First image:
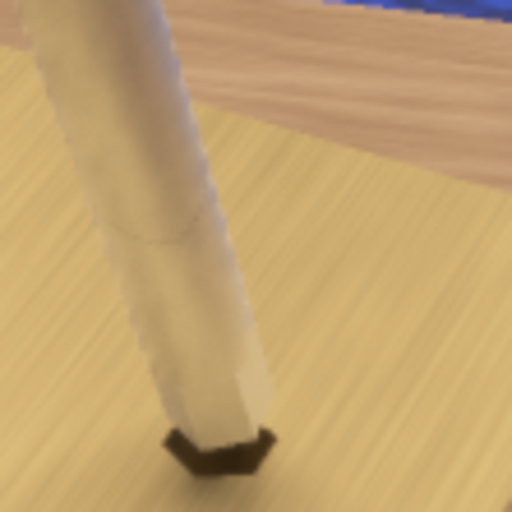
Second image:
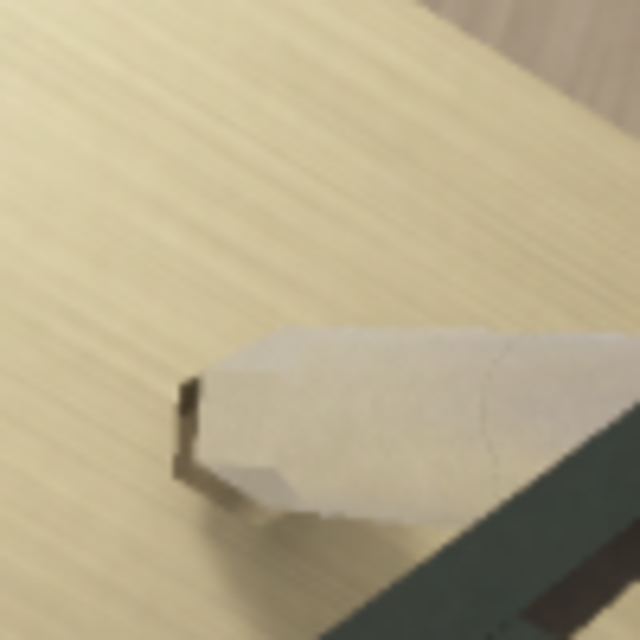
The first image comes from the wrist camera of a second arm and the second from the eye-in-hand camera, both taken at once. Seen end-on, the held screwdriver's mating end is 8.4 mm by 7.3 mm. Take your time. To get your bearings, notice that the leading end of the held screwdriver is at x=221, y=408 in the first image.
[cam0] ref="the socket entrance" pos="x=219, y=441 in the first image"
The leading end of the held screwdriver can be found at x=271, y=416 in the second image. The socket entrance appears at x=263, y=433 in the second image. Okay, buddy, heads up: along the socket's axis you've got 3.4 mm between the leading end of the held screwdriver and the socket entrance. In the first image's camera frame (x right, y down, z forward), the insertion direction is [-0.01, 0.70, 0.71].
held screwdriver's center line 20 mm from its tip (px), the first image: x=174, y=263
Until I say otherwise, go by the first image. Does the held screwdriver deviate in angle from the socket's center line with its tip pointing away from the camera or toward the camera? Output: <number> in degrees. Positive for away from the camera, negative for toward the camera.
18
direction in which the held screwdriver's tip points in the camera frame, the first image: [0.21, 0.45, 0.87]
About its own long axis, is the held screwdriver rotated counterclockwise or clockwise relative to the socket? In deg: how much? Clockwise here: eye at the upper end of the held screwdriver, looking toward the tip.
2° counterclockwise
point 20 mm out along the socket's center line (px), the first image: x=230, y=236
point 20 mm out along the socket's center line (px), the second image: x=328, y=333
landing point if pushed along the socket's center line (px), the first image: x=220, y=440
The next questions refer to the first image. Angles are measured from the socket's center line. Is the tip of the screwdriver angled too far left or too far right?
Too far right
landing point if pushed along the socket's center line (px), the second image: x=261, y=432
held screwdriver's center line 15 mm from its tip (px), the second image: x=410, y=425
